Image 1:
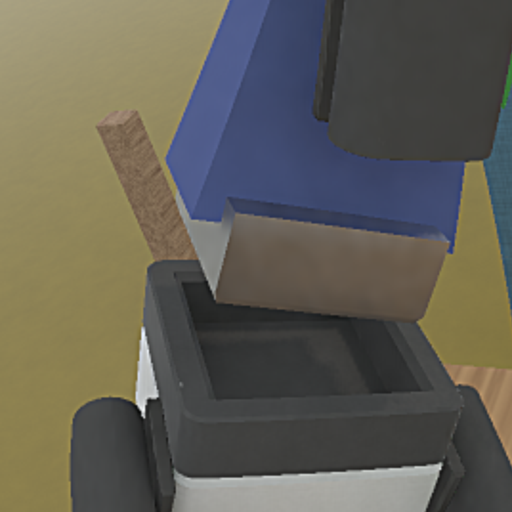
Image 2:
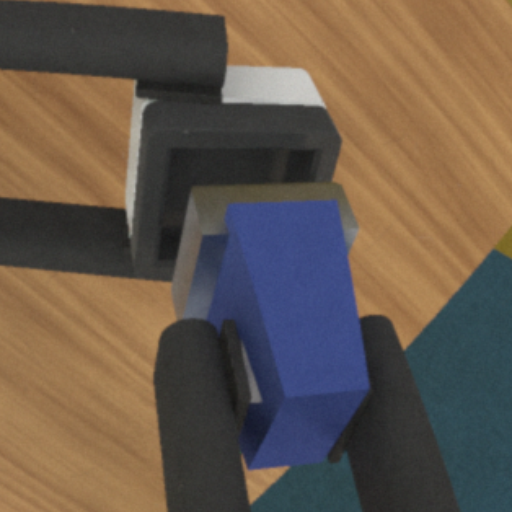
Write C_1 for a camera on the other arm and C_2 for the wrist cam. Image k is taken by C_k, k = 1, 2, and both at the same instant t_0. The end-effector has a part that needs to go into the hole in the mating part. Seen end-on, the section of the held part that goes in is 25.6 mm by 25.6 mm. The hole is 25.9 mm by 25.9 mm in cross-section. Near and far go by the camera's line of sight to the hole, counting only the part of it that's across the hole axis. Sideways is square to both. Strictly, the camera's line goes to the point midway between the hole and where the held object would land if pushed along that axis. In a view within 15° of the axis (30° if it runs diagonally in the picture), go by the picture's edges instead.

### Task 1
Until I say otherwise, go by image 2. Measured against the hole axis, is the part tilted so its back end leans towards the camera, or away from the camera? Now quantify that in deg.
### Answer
away, 8.5°
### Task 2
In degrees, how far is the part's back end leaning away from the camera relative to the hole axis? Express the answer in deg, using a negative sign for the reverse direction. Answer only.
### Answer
8.5
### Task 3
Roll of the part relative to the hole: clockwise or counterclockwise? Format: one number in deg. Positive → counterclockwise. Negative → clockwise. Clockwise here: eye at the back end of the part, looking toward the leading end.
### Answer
0.0
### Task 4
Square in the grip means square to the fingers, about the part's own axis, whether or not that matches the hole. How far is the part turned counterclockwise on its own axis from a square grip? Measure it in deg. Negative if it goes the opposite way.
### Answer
-0.2
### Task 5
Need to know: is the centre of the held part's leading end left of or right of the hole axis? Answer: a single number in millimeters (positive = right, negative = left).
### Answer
1.6
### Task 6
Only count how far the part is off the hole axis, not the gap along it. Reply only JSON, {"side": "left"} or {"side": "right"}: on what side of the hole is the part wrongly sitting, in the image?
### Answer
{"side": "right"}
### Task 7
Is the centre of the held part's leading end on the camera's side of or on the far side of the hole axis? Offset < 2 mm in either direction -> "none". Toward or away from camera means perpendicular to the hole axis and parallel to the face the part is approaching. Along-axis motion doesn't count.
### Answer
none
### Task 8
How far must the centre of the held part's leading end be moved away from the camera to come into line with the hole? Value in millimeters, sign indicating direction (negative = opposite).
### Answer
1.5
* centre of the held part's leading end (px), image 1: (290, 263)
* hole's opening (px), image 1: (297, 327)
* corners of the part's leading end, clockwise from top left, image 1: (178, 210), (347, 232), (413, 323), (216, 302)
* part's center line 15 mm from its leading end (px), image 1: (322, 149)
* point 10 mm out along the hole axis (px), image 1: (309, 259)
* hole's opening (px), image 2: (235, 210)
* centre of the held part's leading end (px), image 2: (251, 234)
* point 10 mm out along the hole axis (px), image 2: (245, 247)
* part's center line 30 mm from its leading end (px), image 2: (293, 384)
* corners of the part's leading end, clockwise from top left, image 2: (193, 185), (334, 181), (300, 274), (173, 281)
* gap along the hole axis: 8.9 mm
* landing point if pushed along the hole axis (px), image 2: (242, 201)
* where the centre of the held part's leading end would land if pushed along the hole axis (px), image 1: (280, 323)
